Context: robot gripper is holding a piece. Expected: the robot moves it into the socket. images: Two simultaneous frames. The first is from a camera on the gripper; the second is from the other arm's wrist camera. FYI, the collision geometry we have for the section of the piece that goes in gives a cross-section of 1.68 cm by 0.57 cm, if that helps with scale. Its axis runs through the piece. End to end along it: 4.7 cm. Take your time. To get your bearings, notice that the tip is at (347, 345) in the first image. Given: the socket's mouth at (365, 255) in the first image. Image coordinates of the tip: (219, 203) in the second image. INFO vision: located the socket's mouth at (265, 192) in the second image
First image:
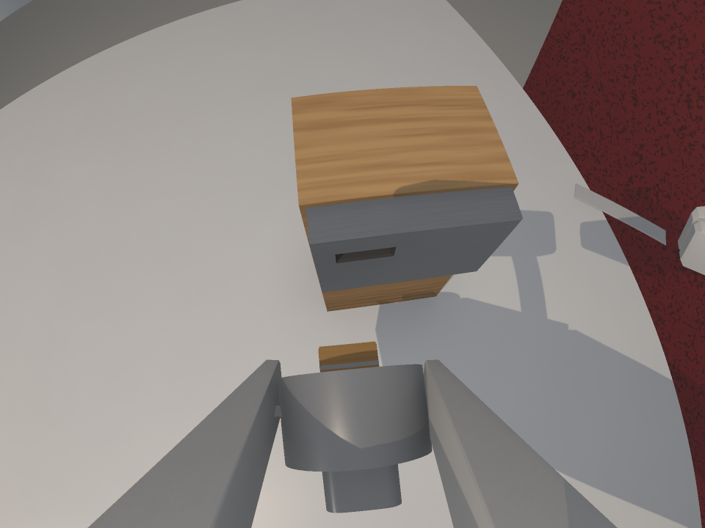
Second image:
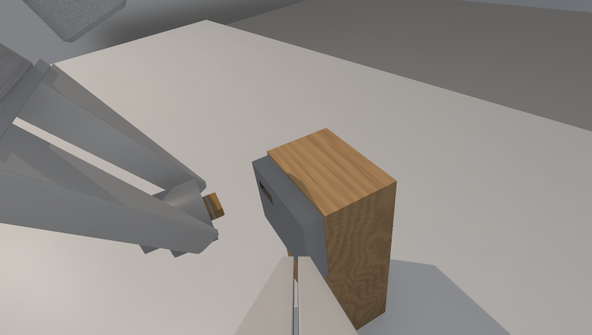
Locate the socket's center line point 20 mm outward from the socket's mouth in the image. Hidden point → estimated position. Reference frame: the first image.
(375, 317)

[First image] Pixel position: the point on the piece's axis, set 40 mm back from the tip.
(361, 479)

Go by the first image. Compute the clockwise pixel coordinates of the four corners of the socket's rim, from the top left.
(337, 255), (393, 248), (391, 255), (338, 262)

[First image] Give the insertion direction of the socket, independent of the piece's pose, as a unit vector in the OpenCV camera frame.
[-0.14, -0.93, 0.35]

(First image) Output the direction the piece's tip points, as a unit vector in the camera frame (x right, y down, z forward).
[-0.10, -0.93, 0.35]

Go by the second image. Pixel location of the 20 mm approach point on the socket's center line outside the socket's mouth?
(235, 206)

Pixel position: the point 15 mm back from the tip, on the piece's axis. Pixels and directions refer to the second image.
(195, 213)

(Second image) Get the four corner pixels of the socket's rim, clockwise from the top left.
(259, 181), (271, 196), (272, 204), (261, 188)

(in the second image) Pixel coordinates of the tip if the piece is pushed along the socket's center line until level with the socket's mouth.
(260, 186)

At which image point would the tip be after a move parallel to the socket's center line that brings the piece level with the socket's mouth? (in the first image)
(335, 260)

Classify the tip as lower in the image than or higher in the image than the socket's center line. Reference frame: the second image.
Higher

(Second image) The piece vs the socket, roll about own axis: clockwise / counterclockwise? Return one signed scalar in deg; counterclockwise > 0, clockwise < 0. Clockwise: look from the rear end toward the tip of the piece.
0

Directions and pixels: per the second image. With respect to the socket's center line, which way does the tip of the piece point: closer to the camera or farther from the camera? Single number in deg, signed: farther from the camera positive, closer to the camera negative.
-2

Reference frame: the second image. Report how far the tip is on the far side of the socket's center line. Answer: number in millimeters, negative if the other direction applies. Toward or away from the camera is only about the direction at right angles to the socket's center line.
7.9

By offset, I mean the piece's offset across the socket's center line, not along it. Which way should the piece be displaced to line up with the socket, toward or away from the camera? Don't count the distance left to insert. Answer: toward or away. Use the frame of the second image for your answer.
toward

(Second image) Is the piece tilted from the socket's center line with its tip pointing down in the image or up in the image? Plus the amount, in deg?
Down, 1°

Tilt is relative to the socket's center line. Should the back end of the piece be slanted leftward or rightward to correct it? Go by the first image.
It should be slanted rightward.

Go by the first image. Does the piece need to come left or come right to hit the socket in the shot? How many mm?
Right, 9.4 mm

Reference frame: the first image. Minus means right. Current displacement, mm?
9.4 mm
